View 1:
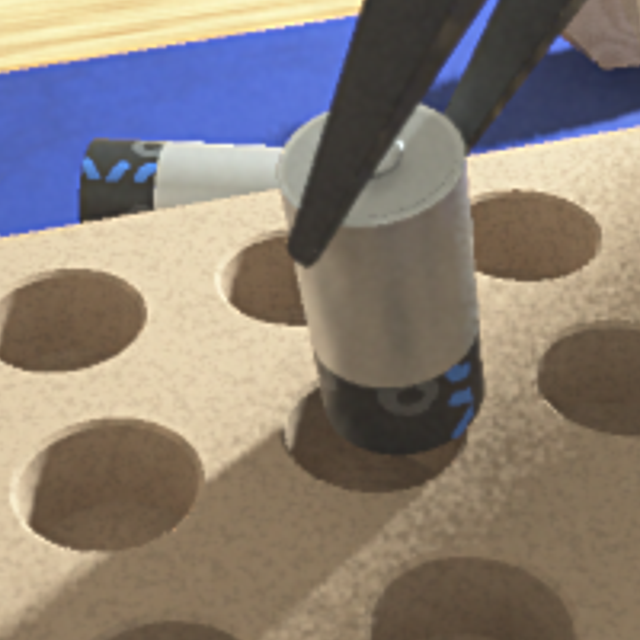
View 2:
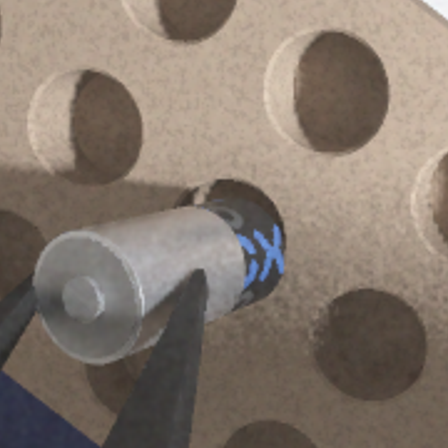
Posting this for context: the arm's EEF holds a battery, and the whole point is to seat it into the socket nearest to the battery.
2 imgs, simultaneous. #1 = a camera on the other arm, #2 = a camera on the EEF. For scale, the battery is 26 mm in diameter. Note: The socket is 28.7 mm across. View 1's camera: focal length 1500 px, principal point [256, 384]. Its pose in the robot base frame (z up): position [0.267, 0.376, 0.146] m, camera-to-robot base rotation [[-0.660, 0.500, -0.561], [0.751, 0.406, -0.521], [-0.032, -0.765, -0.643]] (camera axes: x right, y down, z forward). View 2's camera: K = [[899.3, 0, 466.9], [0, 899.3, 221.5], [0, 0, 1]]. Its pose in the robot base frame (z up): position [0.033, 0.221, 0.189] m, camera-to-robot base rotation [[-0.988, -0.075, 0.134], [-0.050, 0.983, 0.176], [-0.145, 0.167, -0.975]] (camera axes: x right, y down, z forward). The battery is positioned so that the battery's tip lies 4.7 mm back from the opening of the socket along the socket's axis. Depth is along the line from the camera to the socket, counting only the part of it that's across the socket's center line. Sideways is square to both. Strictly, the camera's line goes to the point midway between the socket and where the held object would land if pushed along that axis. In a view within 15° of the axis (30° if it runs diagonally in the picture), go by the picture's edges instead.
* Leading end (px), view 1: [403, 393]
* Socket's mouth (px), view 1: [373, 426]
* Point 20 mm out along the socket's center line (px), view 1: [375, 329]
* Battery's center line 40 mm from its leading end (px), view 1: [377, 211]
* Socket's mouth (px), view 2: [226, 237]
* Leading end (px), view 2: [238, 250]
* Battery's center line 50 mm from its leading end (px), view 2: [85, 298]
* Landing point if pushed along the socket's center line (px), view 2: [246, 247]
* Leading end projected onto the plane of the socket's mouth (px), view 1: [402, 415]
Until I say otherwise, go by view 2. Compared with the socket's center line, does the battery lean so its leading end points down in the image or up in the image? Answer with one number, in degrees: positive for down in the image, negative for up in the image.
6
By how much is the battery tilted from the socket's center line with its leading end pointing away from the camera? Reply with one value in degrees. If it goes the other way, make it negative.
-10
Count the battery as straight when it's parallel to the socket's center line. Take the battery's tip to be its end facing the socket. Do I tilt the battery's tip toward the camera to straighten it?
No.
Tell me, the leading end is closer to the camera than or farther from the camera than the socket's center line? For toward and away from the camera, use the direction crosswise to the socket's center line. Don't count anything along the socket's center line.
Closer
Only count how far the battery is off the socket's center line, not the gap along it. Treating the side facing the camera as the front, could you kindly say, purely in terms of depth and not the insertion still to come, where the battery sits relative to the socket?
In front of it
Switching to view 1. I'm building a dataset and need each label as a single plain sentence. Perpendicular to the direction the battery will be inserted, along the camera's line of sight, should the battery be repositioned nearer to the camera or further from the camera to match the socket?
It should be repositioned nearer to the camera.
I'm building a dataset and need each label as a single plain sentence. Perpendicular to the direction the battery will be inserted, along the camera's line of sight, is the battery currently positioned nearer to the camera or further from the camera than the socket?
It is positioned further from the camera.
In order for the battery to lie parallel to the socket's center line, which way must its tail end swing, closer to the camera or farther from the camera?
Farther
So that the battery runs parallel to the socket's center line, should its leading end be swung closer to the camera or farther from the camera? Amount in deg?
Closer, 9°
